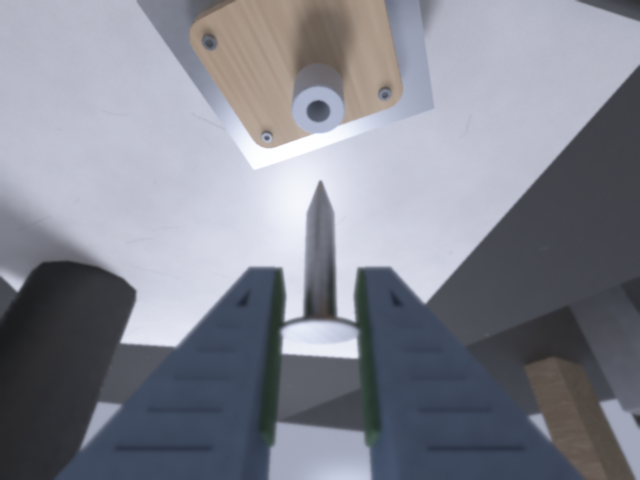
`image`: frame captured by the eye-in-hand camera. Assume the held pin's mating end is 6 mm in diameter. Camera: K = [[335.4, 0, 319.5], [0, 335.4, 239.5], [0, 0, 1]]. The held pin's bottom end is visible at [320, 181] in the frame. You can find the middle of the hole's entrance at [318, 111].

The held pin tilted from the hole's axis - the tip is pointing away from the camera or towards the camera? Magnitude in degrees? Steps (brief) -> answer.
If it were straight, the held pin would be seen about 42° from end-on
It's seen about 49° from end-on
Its back end leans 49 - 42 = 7° away from the camera, so its tip points towards the camera
Answer: Towards, 7°
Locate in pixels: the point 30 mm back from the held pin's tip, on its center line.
[320, 313]
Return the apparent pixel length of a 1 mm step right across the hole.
3.7
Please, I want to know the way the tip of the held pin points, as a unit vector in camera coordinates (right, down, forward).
[0.00, -0.85, 0.52]
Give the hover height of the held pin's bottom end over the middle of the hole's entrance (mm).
28.7 mm
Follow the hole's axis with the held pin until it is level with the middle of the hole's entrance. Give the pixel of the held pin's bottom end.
[320, 110]
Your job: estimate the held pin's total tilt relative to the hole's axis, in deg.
7°
